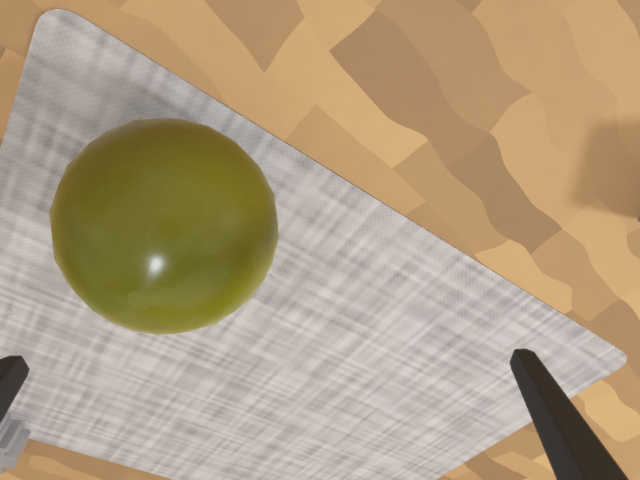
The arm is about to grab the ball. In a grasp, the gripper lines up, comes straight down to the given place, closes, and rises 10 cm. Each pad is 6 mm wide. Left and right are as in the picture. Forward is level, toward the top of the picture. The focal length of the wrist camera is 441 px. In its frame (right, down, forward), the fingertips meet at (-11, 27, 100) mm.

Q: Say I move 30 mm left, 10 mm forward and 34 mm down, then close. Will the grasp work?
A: Yes.

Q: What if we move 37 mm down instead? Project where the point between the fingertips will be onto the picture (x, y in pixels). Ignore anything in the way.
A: (280, 257)

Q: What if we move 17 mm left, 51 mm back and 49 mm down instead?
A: (245, 344)

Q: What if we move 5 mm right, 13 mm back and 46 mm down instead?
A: (299, 272)

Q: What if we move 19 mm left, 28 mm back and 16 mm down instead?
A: (216, 377)

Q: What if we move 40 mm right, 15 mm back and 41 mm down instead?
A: (406, 286)

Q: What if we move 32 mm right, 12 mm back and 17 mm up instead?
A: (420, 461)

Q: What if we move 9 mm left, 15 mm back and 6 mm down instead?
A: (241, 381)

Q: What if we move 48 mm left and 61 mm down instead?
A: (142, 215)
